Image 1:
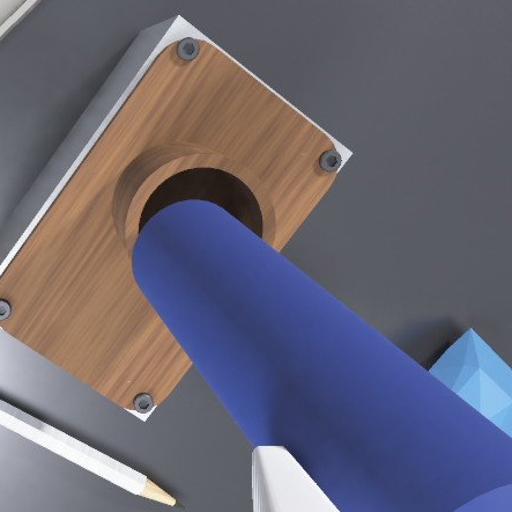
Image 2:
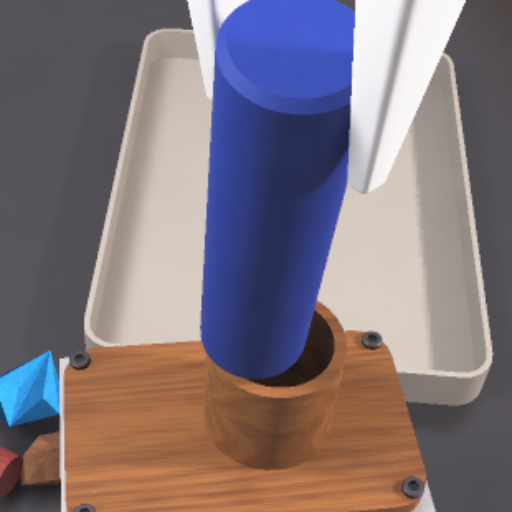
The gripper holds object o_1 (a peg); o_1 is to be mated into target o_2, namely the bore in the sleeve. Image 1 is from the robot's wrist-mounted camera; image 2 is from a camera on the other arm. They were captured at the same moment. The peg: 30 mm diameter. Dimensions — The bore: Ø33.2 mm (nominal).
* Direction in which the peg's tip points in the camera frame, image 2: [-0.04, 0.49, 0.87]
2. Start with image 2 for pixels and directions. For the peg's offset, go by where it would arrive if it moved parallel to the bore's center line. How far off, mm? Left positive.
6.9 mm
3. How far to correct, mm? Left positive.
-6.9 mm
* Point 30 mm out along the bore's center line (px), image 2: [285, 269]
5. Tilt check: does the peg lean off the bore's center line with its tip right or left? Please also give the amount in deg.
Left, 2°
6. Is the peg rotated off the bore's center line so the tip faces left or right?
Left
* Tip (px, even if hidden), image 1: [184, 253]
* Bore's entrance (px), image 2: [276, 340]
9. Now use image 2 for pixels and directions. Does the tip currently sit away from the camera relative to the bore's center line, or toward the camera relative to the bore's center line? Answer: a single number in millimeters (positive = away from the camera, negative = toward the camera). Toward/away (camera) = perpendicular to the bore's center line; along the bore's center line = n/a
-0.9
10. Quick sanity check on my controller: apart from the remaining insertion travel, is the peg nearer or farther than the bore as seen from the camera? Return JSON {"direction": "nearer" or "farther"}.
{"direction": "nearer"}
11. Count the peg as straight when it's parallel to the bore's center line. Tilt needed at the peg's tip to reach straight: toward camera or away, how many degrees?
Toward, 12°
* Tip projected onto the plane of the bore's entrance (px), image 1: [182, 250]
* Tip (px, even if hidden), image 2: [252, 333]
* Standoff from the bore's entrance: 2.9 mm
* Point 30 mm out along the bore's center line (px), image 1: [228, 256]
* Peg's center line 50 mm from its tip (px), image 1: [268, 341]
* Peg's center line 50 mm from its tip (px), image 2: [267, 240]
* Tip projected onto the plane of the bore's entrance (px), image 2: [252, 340]
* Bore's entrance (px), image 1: [201, 230]
